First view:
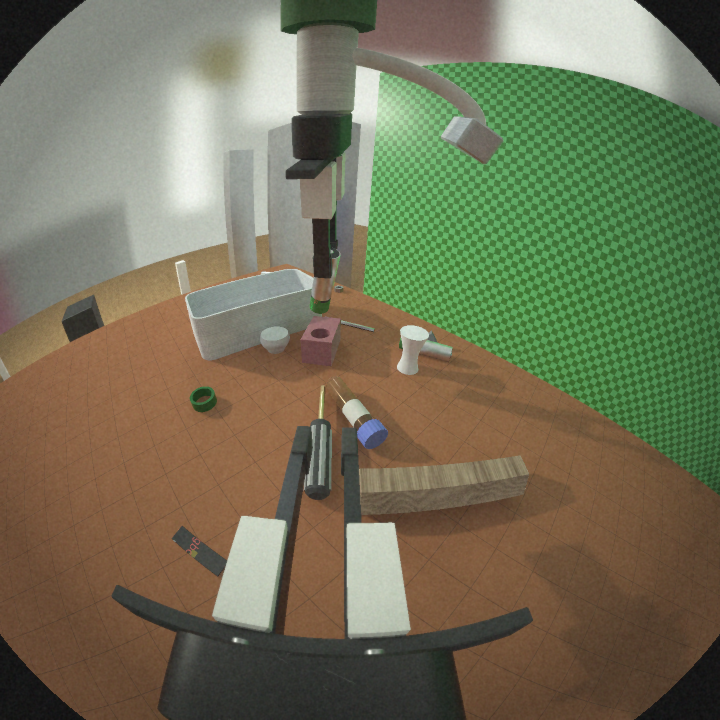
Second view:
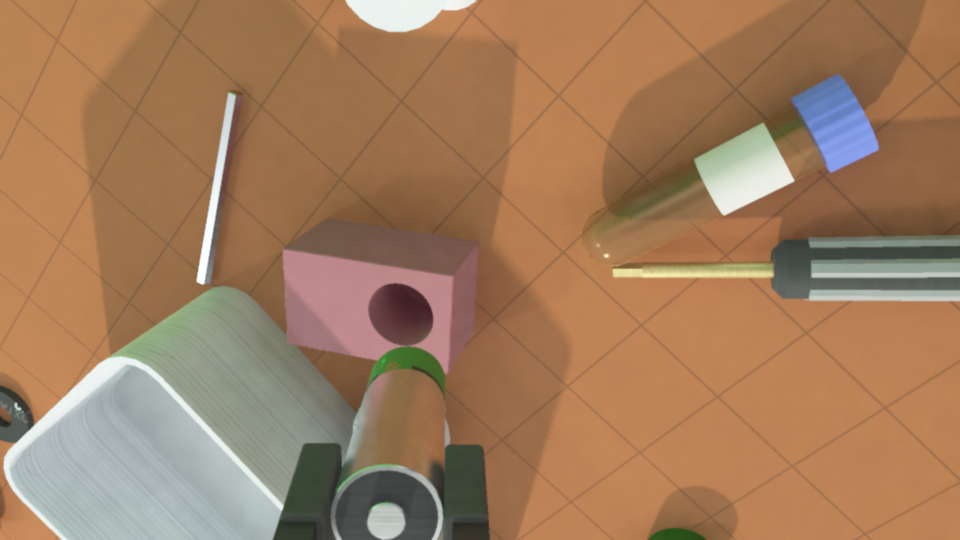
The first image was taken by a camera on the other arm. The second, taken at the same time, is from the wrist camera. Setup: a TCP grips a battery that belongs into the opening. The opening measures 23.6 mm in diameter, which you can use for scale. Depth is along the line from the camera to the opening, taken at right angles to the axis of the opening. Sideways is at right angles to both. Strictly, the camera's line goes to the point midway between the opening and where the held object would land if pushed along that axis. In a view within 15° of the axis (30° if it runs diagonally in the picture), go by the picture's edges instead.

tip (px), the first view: (319, 307)
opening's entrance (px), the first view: (320, 333)
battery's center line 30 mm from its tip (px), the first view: (323, 285)
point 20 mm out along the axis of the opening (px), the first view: (320, 318)
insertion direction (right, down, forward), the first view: [-0.06, 0.81, 0.58]
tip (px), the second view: (408, 381)
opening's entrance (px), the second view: (400, 315)
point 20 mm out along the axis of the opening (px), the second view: (378, 342)
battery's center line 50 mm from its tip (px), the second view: (394, 466)
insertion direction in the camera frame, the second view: [0.25, -0.37, 0.90]
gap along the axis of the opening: 43.5 mm
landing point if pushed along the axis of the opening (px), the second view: (451, 315)
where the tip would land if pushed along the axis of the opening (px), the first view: (319, 341)
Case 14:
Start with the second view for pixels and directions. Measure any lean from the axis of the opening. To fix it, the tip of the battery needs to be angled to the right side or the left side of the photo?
It needs to be angled to the right side.
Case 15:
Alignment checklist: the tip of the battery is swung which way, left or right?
left
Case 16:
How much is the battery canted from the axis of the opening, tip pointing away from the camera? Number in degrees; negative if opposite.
18
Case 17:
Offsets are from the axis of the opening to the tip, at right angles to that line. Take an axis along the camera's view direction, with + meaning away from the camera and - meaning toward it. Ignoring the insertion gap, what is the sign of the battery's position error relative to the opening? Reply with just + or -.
-
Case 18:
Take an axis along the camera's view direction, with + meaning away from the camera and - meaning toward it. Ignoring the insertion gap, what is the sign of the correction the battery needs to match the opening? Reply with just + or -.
+
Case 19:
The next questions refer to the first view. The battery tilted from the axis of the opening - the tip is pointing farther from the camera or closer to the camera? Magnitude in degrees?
farther, 18°
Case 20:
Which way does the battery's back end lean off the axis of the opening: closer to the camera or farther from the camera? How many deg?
closer, 18°
